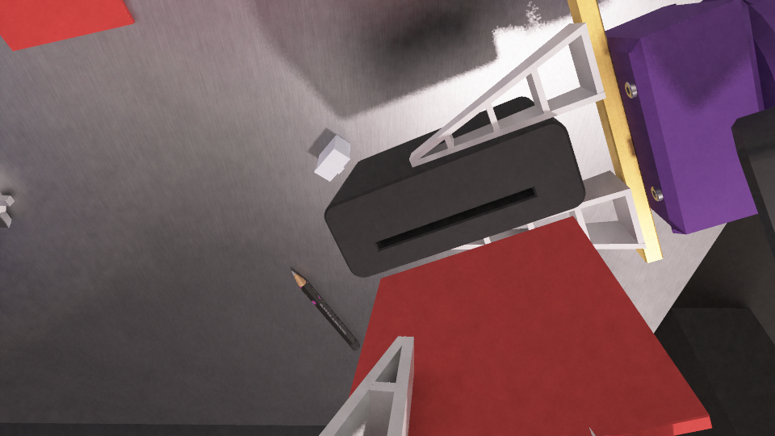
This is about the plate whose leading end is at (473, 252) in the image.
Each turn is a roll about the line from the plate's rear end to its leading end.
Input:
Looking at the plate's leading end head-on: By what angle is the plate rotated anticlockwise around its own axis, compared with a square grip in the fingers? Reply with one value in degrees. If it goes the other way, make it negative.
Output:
-22
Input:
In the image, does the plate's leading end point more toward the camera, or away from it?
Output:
Away
